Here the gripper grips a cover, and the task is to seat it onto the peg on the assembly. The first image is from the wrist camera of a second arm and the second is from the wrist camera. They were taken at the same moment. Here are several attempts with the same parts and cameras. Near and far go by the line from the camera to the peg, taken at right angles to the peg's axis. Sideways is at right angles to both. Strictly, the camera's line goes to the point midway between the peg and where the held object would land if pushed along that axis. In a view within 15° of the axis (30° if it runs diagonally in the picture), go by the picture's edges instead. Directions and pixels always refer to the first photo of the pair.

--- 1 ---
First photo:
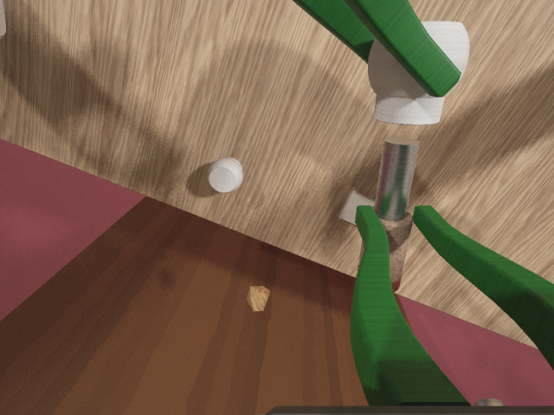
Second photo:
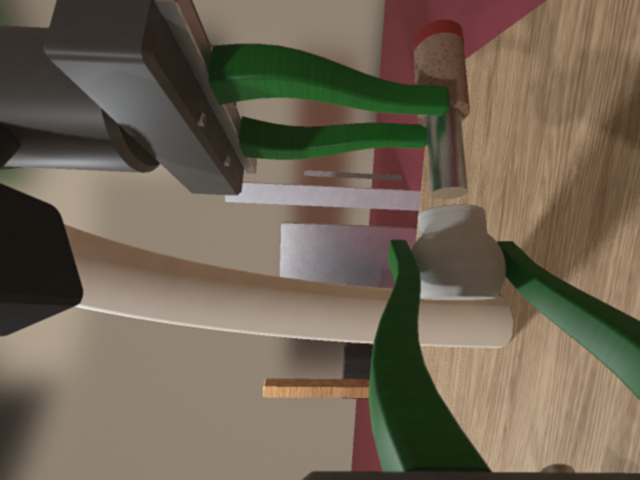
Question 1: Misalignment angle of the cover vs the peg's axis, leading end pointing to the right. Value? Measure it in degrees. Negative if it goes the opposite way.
0
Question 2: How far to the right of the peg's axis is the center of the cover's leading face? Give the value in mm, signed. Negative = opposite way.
0.0
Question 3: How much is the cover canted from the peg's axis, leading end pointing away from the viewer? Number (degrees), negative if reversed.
0
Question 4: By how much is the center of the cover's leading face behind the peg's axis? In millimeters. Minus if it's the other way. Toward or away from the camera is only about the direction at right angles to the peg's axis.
0.0
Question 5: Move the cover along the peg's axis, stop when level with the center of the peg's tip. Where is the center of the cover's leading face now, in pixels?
(401, 140)

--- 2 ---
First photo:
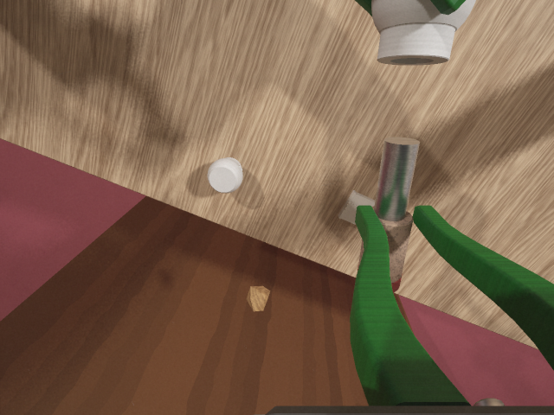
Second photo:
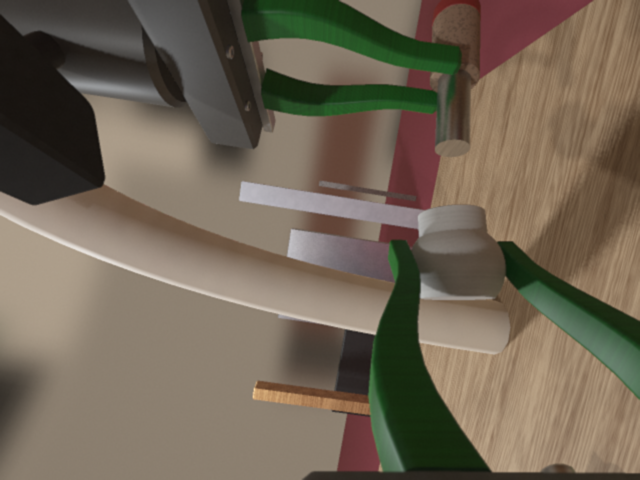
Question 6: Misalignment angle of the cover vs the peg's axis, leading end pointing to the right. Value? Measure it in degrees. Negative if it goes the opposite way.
0
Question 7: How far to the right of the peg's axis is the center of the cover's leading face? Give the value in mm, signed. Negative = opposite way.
-1.3
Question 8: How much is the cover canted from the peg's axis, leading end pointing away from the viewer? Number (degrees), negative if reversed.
-7
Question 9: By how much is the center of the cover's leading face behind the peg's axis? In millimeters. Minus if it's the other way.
-0.9
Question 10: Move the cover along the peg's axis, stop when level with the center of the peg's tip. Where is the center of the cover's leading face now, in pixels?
(398, 140)

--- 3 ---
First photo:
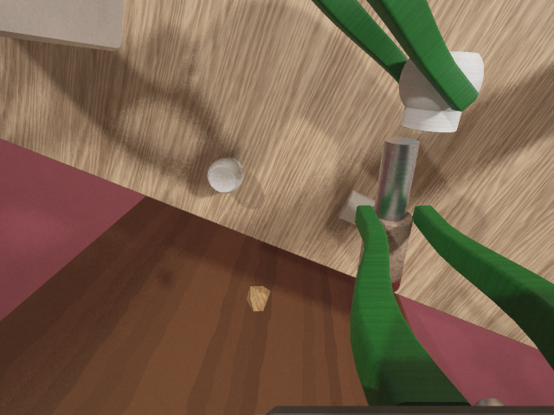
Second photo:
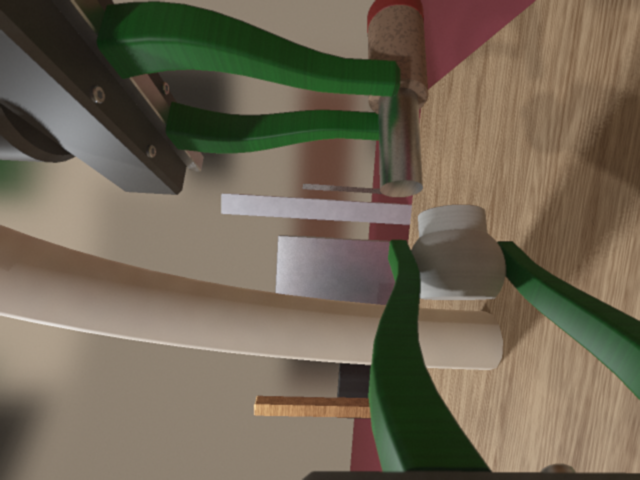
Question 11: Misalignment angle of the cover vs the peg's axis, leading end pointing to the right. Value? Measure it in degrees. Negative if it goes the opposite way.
-2
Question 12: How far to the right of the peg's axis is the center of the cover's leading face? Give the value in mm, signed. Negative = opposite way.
+9.8
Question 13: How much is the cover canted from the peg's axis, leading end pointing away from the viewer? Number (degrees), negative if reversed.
-2
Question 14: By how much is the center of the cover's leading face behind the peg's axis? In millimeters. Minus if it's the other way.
+31.0
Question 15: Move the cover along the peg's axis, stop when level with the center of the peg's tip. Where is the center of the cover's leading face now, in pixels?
(427, 129)

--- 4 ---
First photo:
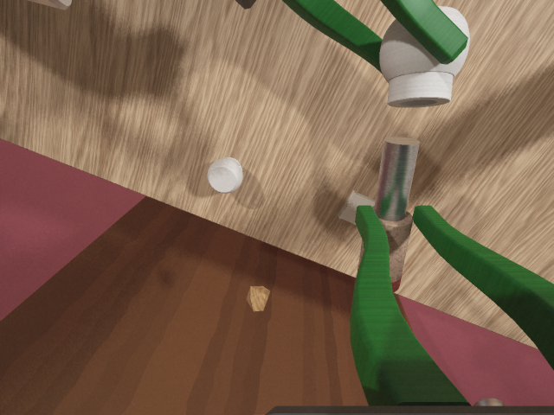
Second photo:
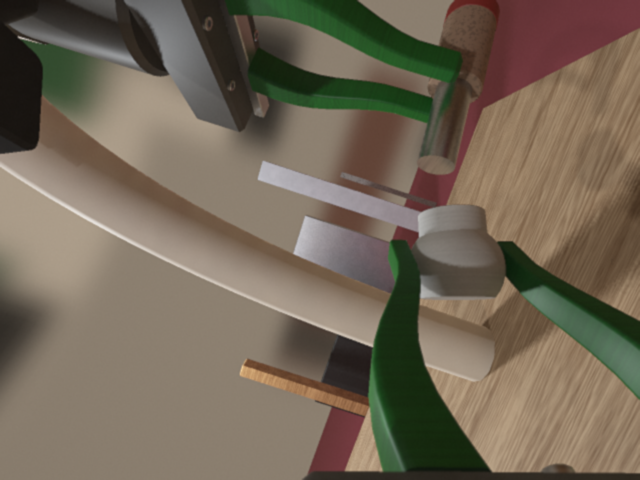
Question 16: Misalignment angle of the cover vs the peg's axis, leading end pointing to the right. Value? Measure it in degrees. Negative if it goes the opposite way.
+6
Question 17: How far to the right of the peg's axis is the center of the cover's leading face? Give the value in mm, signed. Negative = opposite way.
+3.8
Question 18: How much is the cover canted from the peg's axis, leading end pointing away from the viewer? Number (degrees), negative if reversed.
-15
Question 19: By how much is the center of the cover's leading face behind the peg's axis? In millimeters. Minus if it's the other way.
+14.7
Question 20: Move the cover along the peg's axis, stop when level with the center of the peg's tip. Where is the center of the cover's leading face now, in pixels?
(412, 134)
